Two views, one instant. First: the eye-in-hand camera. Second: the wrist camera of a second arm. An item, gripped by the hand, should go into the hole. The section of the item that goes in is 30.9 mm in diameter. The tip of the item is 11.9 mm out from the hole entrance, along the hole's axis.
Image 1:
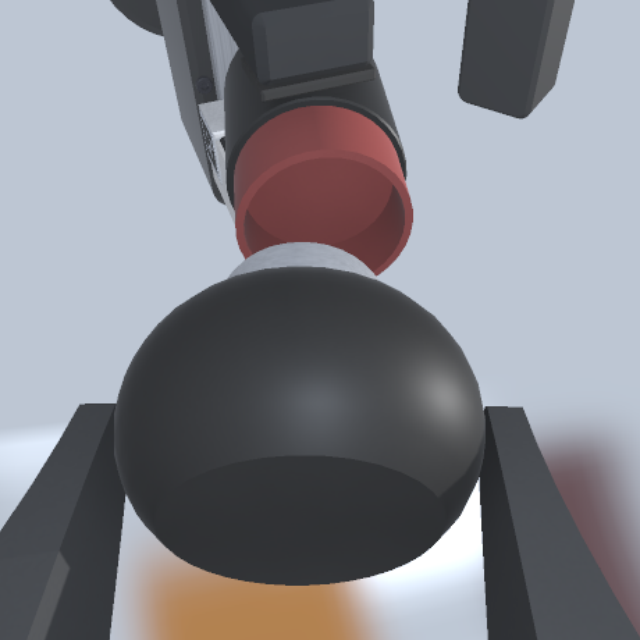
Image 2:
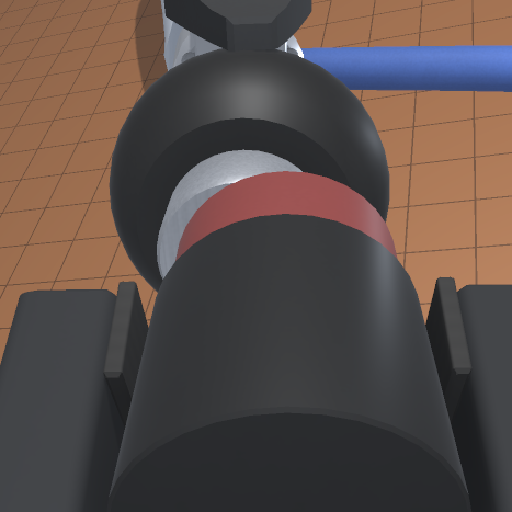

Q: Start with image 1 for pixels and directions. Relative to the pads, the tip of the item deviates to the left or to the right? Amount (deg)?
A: Left, 2 degrees
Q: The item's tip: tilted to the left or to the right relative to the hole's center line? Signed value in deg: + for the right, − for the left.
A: 5
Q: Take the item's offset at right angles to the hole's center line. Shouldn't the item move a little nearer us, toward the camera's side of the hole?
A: Yes
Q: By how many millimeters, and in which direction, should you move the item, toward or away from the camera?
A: 7 mm toward the camera
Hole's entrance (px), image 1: (325, 228)
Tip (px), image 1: (303, 302)
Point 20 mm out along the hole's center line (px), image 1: (337, 302)
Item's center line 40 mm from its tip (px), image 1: (302, 490)
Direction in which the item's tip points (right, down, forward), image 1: [-0.04, -0.78, 0.62]
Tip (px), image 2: (244, 263)
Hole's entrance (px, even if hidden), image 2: (286, 273)
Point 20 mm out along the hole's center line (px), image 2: (285, 210)
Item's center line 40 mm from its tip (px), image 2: (252, 178)
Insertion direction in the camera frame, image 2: [0.00, 0.65, -0.76]
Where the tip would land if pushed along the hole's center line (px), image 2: (241, 303)
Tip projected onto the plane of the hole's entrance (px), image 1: (298, 260)
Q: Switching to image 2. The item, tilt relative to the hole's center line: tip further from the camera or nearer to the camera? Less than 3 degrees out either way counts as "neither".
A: Nearer
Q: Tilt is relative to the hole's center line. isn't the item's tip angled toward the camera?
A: yes
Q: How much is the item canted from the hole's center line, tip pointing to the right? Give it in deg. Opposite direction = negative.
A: 0
